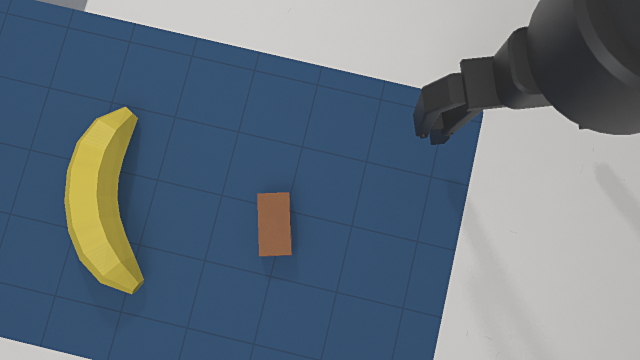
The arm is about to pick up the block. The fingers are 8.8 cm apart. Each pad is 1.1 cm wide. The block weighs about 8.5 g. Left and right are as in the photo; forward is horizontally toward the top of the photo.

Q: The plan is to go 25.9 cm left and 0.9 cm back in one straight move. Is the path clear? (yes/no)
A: no
